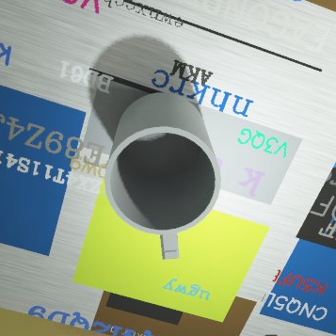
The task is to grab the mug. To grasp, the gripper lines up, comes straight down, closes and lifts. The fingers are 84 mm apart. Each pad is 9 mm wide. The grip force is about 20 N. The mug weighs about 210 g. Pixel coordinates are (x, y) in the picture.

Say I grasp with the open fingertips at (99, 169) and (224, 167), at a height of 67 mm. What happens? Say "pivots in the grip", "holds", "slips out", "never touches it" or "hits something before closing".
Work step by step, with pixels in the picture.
Way in: clear.
The fingers overlap it by 28 mm from their tips.
Width at the pads: 71 mm
Once gripped, the pads press on it head-on.
Weight: about 210 g
Center of mass: (162, 163), 9 mm horizontally from the middle of where it's gripped
The pads can hold that.
Answer: holds
